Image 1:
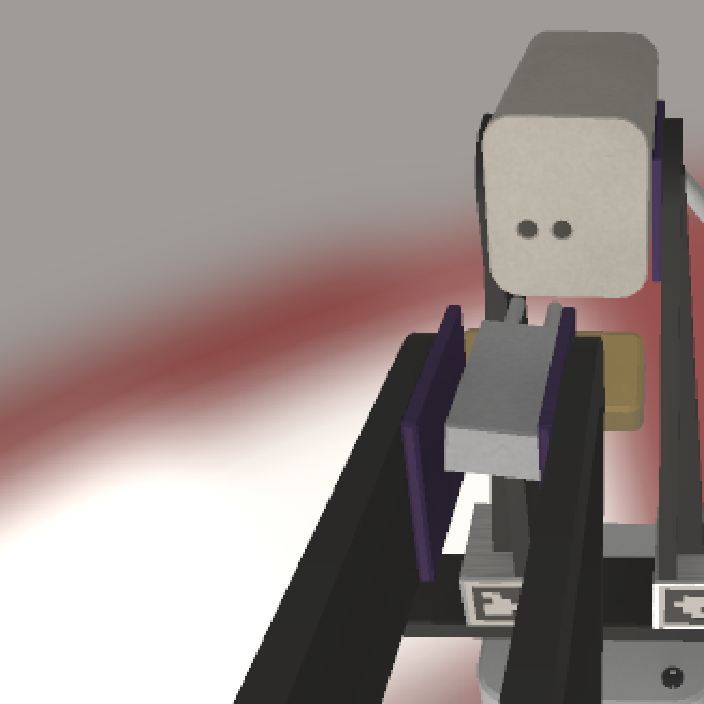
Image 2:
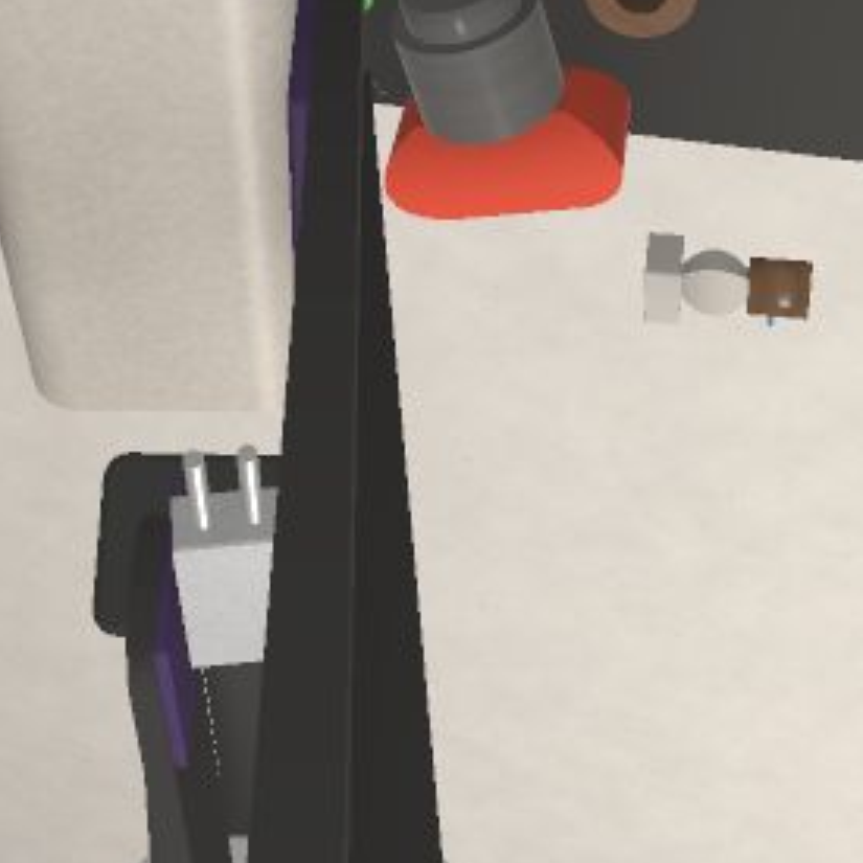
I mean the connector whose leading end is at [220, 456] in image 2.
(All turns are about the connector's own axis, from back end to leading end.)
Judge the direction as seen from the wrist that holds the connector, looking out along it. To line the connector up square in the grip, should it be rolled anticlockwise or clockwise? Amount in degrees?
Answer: 6 deg anticlockwise

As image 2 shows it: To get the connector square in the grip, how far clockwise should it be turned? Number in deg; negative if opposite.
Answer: 6
